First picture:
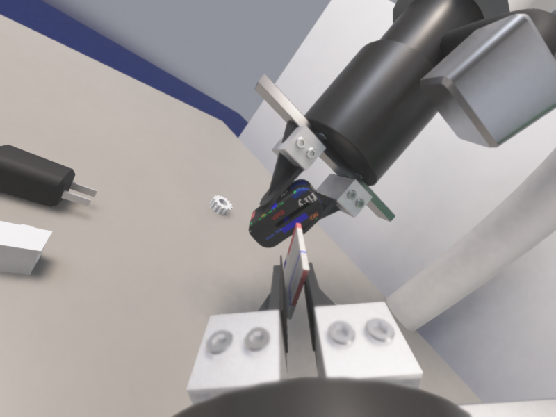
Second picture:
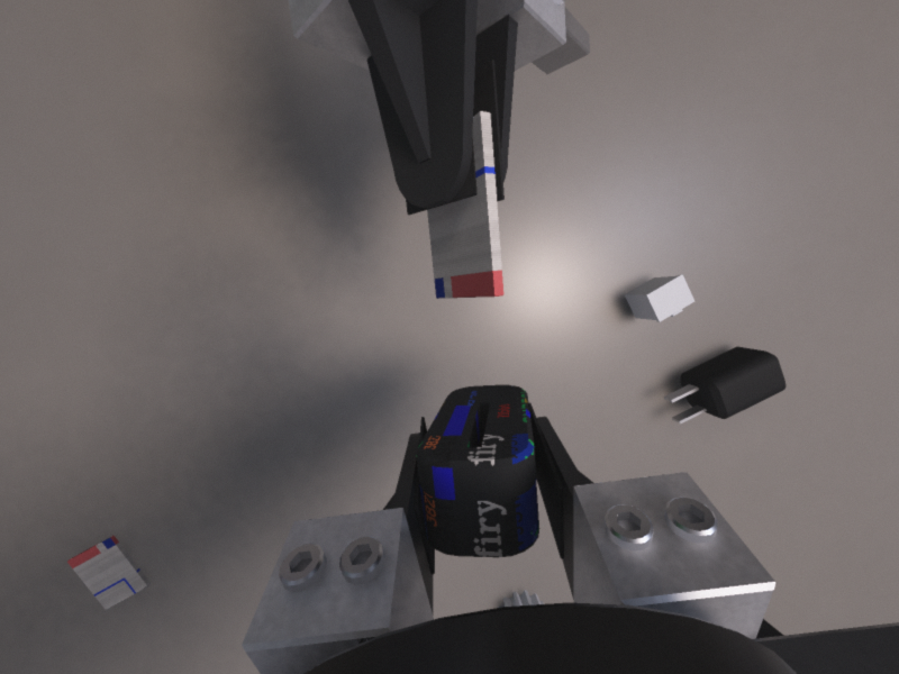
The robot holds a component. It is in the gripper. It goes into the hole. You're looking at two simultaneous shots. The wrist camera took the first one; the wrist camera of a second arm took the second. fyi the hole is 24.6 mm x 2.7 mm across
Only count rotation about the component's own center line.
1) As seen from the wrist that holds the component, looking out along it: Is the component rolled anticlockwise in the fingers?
no

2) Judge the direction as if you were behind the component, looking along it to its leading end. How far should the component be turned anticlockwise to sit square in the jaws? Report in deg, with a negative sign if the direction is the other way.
18.7
